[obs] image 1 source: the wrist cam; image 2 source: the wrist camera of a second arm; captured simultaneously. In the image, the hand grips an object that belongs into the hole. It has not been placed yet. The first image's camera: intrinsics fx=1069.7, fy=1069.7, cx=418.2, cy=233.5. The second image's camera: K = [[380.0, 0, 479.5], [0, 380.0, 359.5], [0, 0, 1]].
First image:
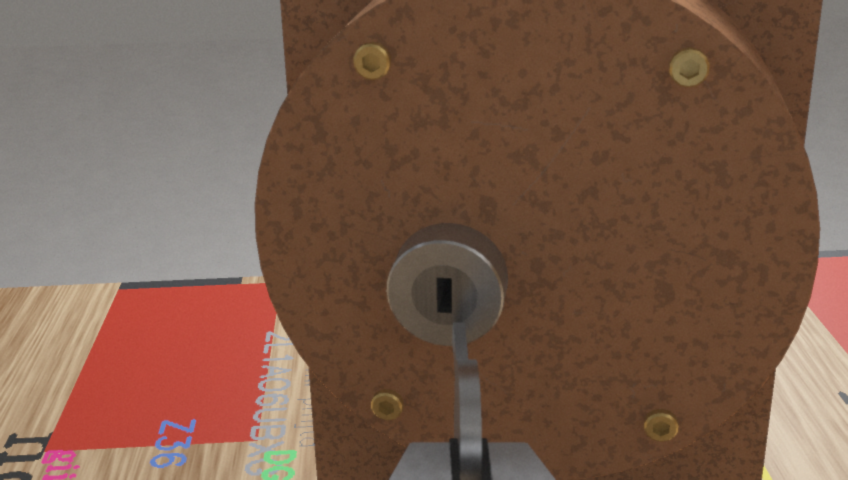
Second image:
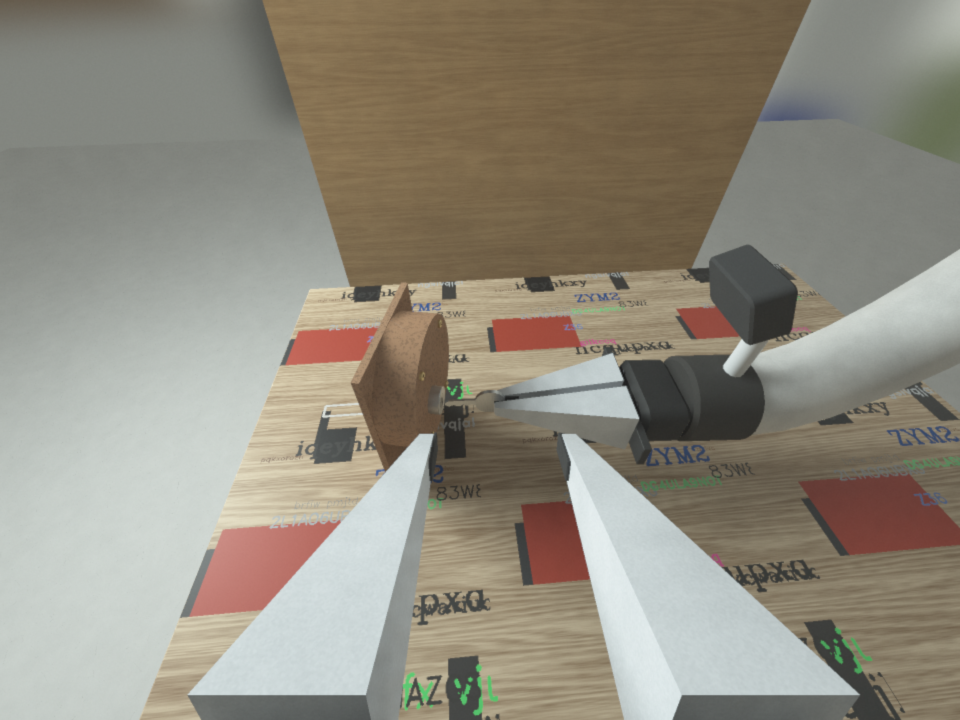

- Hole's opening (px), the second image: (442, 400)
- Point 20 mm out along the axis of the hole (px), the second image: (466, 403)
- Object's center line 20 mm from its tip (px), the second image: (469, 402)
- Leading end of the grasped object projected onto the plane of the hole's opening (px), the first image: (459, 327)
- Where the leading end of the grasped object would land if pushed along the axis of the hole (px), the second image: (443, 403)
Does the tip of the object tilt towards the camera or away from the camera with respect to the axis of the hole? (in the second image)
Towards
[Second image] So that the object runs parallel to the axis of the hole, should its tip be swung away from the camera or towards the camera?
Away
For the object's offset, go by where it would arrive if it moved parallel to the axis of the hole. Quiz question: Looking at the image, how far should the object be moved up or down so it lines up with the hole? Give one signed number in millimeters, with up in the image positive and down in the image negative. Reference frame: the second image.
+2 mm
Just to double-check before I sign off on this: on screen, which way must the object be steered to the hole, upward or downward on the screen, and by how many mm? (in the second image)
Upward, 2 mm
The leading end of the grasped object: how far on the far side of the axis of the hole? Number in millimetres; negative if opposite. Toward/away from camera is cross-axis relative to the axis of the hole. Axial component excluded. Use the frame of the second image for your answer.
7
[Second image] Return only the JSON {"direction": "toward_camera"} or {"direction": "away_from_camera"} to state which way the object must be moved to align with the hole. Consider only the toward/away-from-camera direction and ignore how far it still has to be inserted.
{"direction": "toward_camera"}
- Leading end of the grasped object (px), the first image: (458, 330)
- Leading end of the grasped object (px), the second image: (445, 403)
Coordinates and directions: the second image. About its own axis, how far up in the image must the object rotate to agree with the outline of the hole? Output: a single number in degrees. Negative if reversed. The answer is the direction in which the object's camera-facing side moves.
-1
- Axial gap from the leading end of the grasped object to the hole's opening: 1 mm
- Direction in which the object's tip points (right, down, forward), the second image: [-1.00, 0.04, 0.00]
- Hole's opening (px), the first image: (444, 295)
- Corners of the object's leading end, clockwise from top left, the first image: (452, 326), (463, 326), (463, 335), (452, 335)
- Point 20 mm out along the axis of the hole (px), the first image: (426, 347)
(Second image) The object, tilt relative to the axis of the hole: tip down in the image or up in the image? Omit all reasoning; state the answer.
Down
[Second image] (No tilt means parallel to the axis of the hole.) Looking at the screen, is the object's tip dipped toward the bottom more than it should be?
Yes
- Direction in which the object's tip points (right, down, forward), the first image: [0.00, -0.39, 0.92]
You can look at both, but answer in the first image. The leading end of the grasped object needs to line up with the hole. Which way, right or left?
Left
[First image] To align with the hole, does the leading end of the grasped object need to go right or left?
Left
